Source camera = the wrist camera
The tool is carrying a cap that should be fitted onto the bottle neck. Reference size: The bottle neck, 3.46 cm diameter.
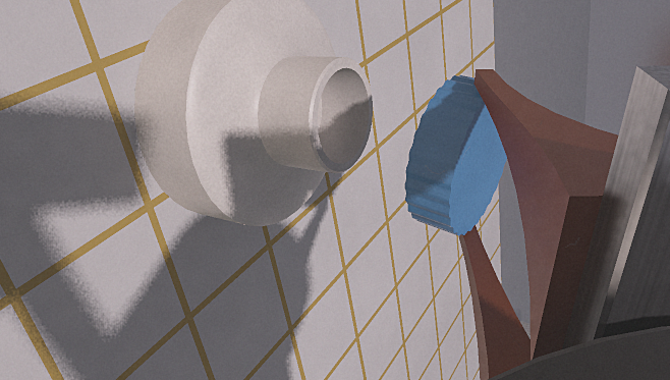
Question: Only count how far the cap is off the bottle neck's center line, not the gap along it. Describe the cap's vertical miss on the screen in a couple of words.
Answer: Too far down
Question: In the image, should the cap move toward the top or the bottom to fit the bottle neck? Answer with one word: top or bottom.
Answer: top
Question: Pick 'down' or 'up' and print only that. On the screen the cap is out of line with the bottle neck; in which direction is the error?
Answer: down
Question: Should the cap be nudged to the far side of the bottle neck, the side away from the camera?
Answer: No
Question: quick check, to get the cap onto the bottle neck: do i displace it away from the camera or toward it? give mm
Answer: toward the camera, 1.4 mm
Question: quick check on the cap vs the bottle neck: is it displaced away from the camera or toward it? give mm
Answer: away from the camera, 1.4 mm
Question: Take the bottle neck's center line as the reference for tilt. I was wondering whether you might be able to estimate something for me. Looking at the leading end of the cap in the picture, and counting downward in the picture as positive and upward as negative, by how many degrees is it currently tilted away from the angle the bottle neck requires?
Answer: -8.8°
